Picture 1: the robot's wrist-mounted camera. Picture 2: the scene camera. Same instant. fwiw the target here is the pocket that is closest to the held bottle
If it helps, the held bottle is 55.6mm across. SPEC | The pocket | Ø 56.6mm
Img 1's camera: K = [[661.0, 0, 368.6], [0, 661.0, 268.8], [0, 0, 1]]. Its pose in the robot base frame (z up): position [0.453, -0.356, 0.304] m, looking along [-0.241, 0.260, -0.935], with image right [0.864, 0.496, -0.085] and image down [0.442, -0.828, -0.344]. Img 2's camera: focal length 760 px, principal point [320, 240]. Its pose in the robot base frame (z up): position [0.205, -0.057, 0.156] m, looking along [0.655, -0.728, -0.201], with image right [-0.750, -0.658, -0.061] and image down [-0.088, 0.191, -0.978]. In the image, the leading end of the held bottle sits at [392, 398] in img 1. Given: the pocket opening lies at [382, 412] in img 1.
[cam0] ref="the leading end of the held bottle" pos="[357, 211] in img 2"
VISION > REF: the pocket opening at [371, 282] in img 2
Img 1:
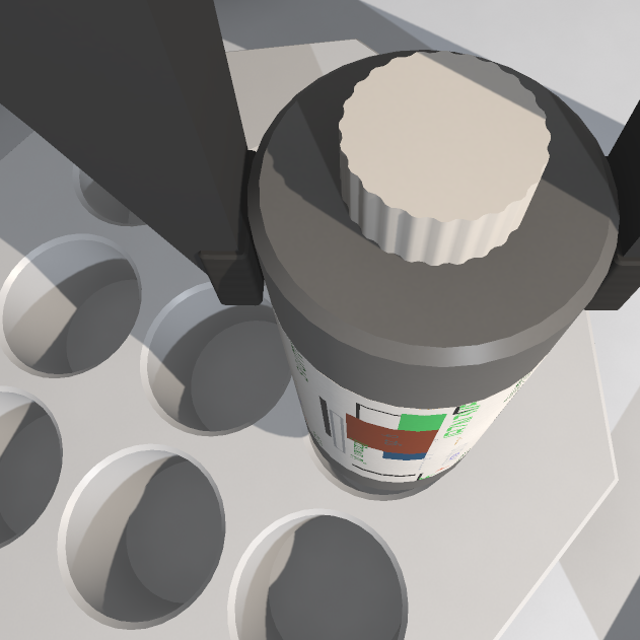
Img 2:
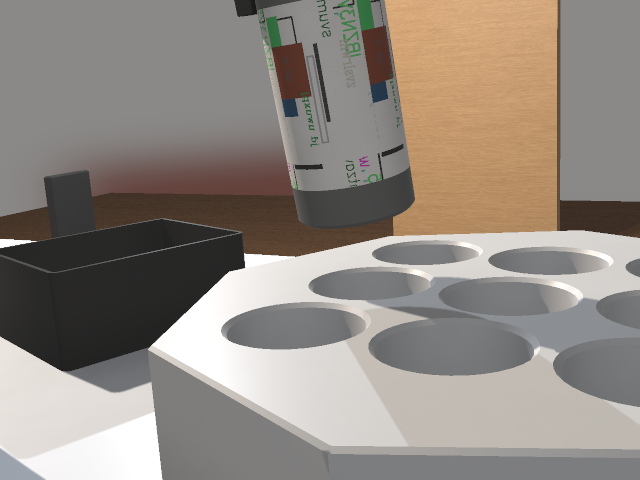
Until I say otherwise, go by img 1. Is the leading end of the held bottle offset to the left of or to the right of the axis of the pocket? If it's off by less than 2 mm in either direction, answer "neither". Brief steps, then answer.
Bottom at [392, 398], pocket at [382, 412]
Gap along the axis ≈ 34.2 mm
Pushed straight in, it lands at [397, 413]
Its miss has a component of 14.6 px right
Scale that way ≈ 2.76 px/mm
Offset = 14.6 / 2.76 = 5.3 mm
Answer: right
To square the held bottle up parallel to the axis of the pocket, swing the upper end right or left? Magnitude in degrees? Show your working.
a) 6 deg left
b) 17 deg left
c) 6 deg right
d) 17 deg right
Bottom at [392, 398]
50 mm back along its center line: [402, 344]
If it were straight, that would be at [381, 365]
The difference has a component of 21.3 px right
At about 4.11 px/mm, that's 21.3 / 4.11 = 5.2 mm
Its upper end leans asin(5.2 / 50) = 6° that way, so its bottom points left
Answer: a
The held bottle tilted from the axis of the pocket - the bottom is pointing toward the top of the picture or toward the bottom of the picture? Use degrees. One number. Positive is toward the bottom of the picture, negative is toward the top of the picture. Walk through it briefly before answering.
Bottom at [392, 398]
50 mm back along its center line: [402, 344]
If it were straight, that would be at [381, 365]
The difference has a component of 20.5 px toward the top of the picture
At about 4.04 px/mm, that's 20.5 / 4.04 = 5.1 mm
Its upper end leans asin(5.1 / 50) = 6° that way, so its bottom points toward the bottom of the picture
Answer: +6
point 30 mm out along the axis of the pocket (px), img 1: [376, 399]
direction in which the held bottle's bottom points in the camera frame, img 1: [-0.02, 0.44, 0.90]
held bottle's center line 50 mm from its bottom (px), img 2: [338, 106]
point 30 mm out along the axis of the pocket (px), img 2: [368, 220]
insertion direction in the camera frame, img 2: [0.06, 0.98, 0.20]
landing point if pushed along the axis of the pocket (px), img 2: [360, 281]
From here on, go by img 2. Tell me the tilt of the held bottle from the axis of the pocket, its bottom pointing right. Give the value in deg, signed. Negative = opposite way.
+7
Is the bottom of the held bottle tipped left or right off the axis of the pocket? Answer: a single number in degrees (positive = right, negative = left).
+7
